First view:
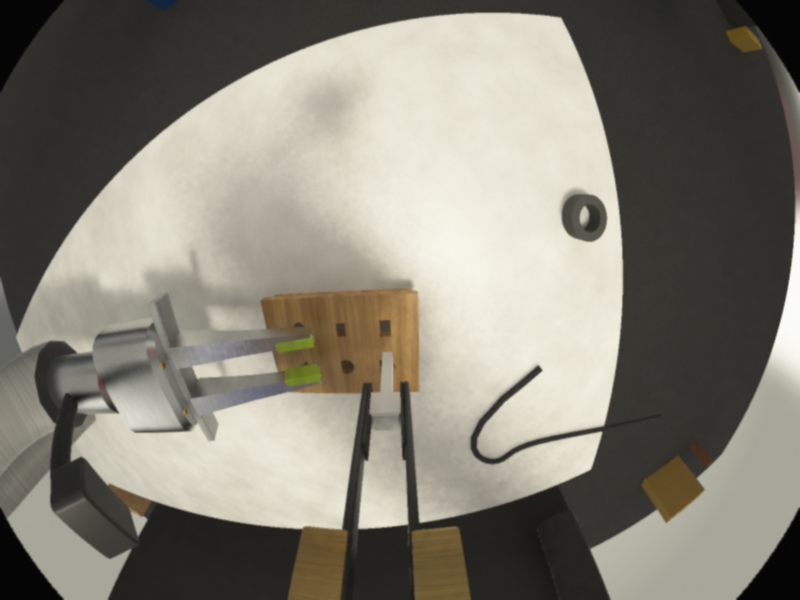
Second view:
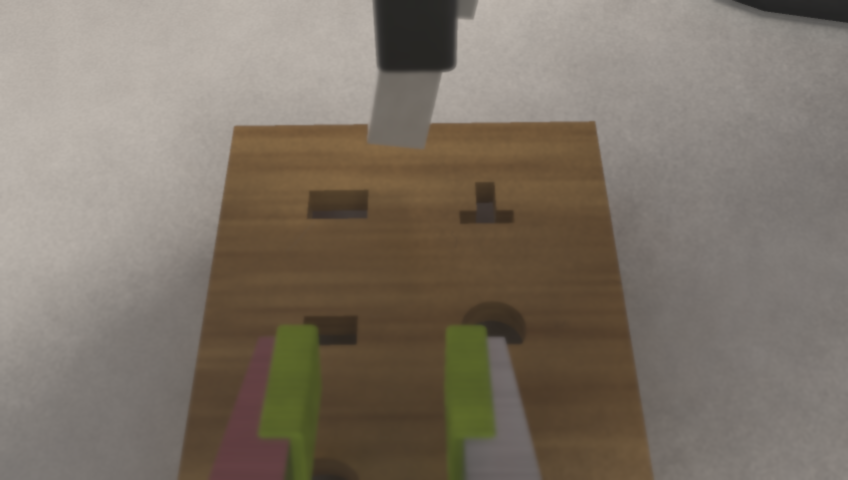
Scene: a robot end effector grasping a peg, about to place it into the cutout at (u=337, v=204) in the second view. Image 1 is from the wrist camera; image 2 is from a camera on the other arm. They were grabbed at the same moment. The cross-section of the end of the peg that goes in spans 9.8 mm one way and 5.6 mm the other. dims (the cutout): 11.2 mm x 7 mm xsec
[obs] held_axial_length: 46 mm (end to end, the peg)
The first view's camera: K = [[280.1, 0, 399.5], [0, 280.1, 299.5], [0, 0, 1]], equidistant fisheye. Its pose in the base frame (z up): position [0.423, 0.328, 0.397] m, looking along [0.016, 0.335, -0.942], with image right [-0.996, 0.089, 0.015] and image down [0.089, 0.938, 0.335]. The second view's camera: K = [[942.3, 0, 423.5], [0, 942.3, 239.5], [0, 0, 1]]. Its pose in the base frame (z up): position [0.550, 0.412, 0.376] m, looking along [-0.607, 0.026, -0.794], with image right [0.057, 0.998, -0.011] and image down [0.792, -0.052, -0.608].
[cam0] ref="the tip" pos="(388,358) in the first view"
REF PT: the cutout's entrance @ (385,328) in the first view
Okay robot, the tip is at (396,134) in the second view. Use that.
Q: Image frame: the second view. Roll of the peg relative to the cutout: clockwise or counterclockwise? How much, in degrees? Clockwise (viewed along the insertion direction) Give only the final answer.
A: 0.0°

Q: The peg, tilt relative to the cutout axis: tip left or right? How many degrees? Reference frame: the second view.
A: Left, 9.4°

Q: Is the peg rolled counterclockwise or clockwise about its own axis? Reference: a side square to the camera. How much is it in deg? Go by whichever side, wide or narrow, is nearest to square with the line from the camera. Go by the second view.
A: Counterclockwise, 7.3°
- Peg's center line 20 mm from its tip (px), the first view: (387,383)
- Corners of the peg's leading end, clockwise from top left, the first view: (382,352), (392,351), (393,364), (383,364)
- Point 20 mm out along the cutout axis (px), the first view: (383,344)
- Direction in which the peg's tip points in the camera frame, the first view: [-0.01, -0.49, 0.87]
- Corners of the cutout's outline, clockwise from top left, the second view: (309,190), (368,189), (367,218), (306,219)
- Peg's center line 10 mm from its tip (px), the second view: (404,93)
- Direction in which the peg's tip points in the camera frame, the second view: [-0.16, 0.59, 0.79]
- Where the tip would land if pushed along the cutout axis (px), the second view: (399,197)
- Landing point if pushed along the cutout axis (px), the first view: (388,344)

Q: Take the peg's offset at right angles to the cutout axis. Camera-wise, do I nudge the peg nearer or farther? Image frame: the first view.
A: nearer

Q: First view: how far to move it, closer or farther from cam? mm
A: closer, 11.2 mm
